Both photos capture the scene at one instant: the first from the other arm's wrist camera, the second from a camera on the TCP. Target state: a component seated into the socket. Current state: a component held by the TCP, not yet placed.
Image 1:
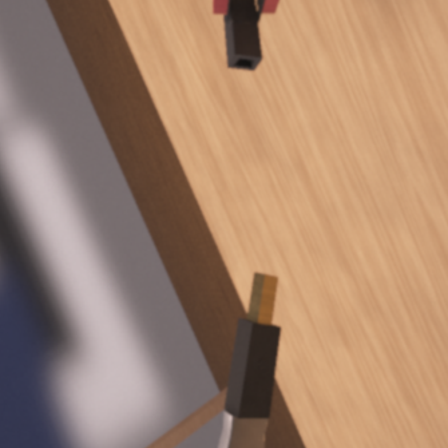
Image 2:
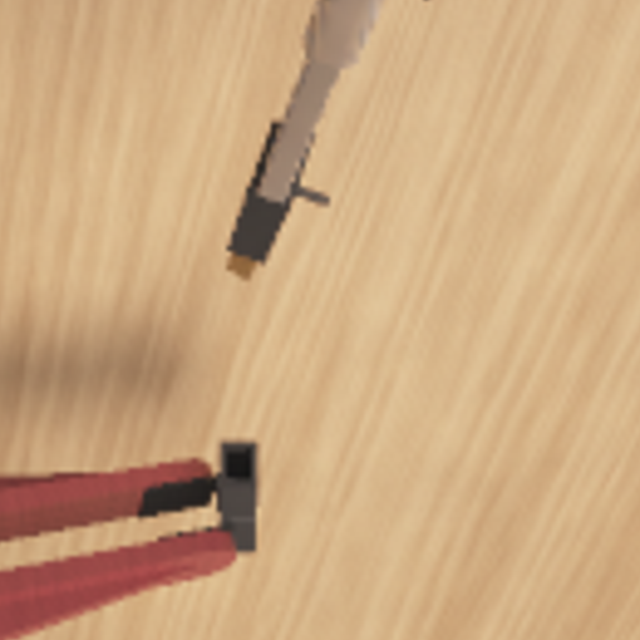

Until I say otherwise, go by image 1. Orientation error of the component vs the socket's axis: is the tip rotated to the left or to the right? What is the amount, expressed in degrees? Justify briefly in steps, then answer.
Tip at (267, 274)
30 mm back along its center line: (248, 401)
If it were straight, that would be at (280, 407)
The difference has a component of 31.8 px to the left
At about 4.23 px/mm, that's 31.8 / 4.23 = 7.5 mm
Its rear end leans asin(7.5 / 30) = 14° that way, so its tip points to the right
Answer: 14° right
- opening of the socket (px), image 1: (244, 63)
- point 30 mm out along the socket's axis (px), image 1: (253, 148)
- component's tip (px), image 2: (242, 260)
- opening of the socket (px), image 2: (238, 464)
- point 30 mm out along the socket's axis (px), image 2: (240, 385)
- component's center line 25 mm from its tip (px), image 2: (272, 186)
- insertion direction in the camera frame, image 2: [0.02, 0.46, 0.89]
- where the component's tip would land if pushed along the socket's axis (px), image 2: (237, 463)
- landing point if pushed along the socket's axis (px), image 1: (245, 63)
